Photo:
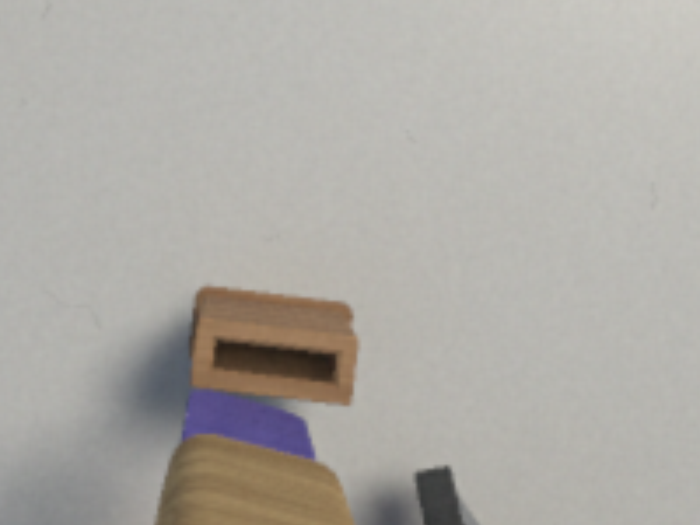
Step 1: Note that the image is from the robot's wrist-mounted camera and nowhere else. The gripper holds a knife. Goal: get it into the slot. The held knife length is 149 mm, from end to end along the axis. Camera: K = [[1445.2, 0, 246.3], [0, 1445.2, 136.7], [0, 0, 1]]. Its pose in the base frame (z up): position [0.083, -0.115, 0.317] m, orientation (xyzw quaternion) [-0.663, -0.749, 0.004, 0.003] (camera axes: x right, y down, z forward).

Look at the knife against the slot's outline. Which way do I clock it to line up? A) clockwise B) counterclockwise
B
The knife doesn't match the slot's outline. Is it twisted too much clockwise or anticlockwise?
clockwise
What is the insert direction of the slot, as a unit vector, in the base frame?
[0.00, 0.00, -1.00]
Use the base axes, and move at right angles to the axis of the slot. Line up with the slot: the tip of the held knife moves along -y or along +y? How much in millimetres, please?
5 mm +y
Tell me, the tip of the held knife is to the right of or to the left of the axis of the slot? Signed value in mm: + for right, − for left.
-5
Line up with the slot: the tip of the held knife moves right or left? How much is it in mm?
5 mm right
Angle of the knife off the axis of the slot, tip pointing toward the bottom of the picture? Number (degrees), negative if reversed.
0.4
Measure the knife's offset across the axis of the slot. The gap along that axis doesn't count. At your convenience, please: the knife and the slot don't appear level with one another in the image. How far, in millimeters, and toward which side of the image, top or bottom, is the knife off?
Toward the bottom, 4 mm
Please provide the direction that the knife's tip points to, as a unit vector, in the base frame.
[0.01, -0.01, -1.00]
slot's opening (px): [274, 362]
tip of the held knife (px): [246, 402]
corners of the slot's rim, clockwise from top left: [215, 340], [337, 355], [333, 384], [211, 369]
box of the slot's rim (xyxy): [211, 340, 337, 384]
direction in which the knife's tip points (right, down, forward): [-0.01, 0.02, 1.00]
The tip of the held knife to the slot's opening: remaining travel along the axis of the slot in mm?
Unclear from nearly end-on: roughly 0 to 25 mm. A side view would settle it.
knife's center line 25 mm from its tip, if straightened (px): [246, 430]
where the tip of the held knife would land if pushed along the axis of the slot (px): [246, 384]
